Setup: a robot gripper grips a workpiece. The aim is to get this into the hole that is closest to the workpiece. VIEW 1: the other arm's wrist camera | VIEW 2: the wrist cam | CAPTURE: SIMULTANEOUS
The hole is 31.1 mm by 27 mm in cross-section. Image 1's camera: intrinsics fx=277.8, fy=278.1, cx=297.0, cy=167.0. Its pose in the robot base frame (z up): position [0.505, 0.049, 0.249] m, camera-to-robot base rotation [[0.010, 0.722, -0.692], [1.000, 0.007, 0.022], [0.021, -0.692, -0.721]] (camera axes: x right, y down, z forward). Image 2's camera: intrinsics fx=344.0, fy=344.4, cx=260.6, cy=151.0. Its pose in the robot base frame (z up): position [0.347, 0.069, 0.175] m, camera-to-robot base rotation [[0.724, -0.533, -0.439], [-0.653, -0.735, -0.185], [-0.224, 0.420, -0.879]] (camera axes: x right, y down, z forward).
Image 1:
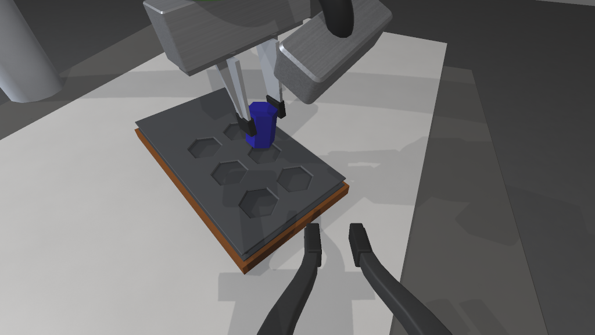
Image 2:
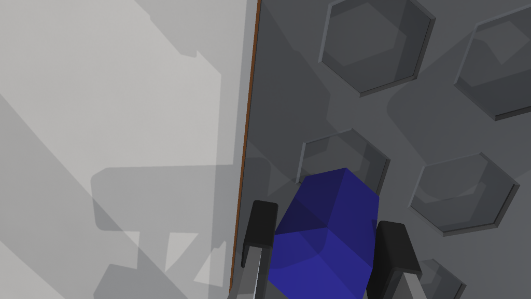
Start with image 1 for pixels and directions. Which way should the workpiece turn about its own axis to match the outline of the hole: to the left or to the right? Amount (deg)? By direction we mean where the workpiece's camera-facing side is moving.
0.0 degrees
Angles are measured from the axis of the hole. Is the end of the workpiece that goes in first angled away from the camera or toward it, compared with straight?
toward
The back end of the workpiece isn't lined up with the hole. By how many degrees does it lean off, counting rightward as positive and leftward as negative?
+7.6°
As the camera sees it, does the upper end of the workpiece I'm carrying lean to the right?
Yes
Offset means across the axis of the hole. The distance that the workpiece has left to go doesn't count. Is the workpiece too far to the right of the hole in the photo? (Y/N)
N
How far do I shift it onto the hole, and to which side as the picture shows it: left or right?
3 mm to the right
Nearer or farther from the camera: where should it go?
nearer
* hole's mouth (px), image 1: (264, 152)
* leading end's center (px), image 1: (260, 140)
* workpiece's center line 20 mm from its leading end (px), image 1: (261, 122)
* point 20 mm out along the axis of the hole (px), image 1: (263, 136)
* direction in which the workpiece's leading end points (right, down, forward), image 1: [-0.15, 0.72, 0.67]
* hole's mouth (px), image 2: (340, 172)
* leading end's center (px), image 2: (336, 204)
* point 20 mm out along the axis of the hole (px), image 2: (339, 204)
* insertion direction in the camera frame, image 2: [0.22, -0.42, 0.88]
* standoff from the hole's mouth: 0.012 m
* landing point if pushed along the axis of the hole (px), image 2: (337, 186)
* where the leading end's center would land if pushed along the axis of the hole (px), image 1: (261, 149)
